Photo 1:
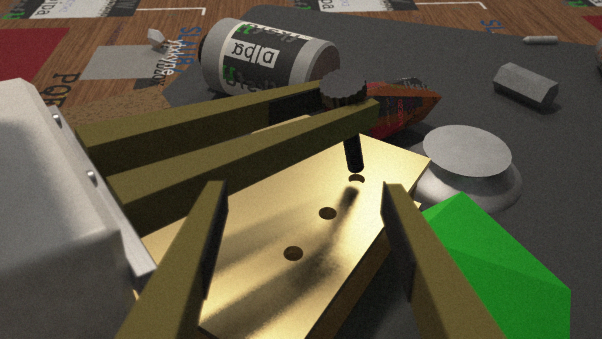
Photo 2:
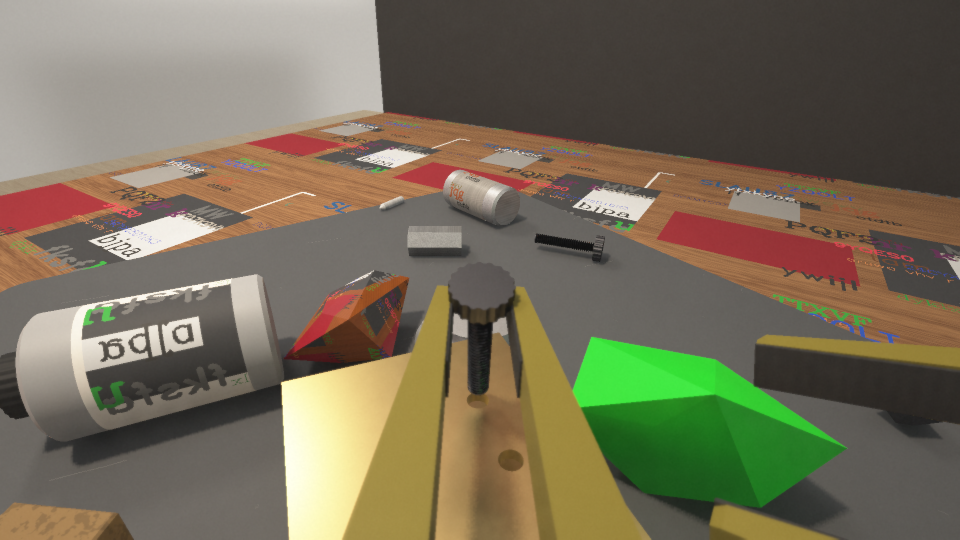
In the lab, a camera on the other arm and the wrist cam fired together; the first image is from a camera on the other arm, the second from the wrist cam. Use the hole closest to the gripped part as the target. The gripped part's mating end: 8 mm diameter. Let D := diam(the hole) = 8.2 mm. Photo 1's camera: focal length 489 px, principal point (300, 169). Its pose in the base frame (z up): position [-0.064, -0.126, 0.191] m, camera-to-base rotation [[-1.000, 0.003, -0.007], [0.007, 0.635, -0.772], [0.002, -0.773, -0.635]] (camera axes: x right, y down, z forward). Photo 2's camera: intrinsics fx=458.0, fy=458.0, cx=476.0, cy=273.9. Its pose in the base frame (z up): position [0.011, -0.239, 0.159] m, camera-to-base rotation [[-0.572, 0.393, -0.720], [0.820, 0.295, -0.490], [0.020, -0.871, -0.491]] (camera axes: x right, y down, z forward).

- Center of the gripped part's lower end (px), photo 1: (356, 167)
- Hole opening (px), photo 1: (356, 179)
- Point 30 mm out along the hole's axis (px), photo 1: (361, 128)
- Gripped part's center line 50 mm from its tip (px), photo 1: (342, 84)
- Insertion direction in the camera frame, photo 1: [0.00, 0.77, 0.64]
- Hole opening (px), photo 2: (477, 400)
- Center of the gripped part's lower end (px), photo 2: (478, 386)
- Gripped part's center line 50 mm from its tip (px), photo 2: (481, 287)
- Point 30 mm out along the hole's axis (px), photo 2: (479, 334)
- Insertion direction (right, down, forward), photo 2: [-0.02, 0.87, 0.49]
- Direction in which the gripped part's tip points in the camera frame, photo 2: [-0.02, 0.73, 0.68]
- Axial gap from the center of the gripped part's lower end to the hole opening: 7.6 mm
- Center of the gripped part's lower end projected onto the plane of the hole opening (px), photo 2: (477, 402)
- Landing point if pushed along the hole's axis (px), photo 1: (354, 179)
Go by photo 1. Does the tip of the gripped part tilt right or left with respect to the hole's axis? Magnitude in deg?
Right, 10 degrees
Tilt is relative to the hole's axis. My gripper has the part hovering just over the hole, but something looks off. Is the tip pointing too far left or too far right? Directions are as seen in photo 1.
Too far right.
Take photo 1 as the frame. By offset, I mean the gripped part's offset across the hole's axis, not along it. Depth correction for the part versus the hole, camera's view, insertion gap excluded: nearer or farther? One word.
farther
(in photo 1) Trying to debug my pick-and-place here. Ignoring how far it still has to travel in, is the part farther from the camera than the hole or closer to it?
Closer
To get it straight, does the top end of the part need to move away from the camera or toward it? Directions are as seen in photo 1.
Away
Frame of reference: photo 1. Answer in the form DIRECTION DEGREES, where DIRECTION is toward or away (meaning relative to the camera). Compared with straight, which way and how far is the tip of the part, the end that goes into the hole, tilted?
away 10
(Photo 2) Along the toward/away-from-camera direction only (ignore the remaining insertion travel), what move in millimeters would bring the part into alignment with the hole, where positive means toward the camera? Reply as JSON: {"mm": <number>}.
{"mm": -1.0}
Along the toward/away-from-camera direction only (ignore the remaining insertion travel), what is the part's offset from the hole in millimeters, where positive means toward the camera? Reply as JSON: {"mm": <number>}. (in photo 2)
{"mm": 1.0}
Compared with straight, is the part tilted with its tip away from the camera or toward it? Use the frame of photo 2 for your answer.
It's tilted with its tip away from the camera.
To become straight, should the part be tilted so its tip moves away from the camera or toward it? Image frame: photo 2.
It should be tilted so its tip moves toward the camera.
